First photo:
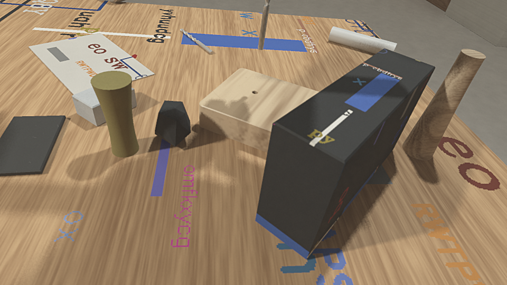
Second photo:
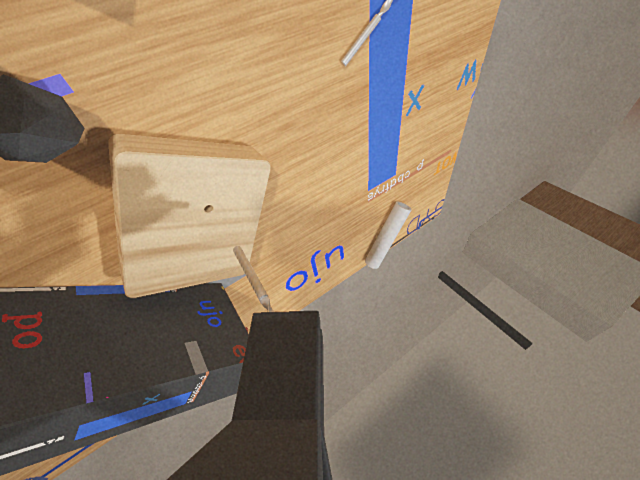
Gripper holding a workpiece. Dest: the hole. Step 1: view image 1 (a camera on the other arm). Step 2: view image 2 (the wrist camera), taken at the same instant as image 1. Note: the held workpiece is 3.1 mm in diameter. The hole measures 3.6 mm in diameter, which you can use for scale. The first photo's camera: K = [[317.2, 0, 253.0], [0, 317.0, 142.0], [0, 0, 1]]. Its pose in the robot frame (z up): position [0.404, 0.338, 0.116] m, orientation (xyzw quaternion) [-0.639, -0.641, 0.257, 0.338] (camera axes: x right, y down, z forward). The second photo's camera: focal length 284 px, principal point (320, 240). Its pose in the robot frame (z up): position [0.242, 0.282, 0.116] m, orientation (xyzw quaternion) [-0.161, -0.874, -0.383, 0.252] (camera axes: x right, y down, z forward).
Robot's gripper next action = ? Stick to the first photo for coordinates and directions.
Swing the workpiece's tail end 3° away from the camera, pivoting on its leading end. Shift the workpiece 0.8 mm towards the camera. Then slide it straight in.
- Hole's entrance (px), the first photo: (255, 92)
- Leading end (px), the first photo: (260, 49)
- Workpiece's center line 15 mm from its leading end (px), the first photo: (264, 22)
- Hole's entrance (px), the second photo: (208, 209)
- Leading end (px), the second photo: (236, 248)
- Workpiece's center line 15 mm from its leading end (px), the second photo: (252, 278)
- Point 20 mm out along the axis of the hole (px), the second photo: (227, 237)
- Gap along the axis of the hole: 27.3 mm
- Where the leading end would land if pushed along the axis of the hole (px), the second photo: (210, 208)
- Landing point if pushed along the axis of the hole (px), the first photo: (255, 91)
